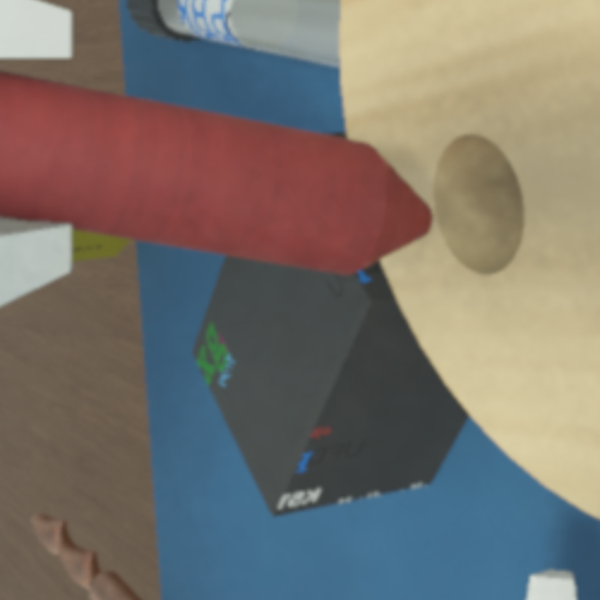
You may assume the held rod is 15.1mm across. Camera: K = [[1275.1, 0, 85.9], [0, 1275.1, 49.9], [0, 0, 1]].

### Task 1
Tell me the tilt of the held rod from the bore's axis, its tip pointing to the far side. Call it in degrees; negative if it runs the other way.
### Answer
-4
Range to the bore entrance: 15.8 cm
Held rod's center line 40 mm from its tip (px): [91, 160]

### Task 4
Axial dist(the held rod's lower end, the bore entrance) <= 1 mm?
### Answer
No
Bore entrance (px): [476, 203]

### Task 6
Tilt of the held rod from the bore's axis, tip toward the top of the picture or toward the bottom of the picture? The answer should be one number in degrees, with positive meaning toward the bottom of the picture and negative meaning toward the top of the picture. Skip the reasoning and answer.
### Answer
15

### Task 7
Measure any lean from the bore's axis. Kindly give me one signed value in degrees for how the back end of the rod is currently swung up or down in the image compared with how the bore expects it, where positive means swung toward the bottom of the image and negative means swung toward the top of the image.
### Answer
-15°
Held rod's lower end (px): [424, 220]
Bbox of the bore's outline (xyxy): [433, 133, 524, 274]

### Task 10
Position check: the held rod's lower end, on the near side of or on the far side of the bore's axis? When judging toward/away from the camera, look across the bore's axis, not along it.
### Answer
Near side

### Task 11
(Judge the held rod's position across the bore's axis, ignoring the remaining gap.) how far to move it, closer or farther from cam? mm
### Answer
farther, 1.5 mm
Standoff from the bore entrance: 8.6 mm
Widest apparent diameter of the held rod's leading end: 33 px
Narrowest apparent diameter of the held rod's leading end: 17 px
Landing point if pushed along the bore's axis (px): [486, 213]
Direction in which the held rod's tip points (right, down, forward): [0.95, 0.19, 0.24]
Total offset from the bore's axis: 1.9 mm
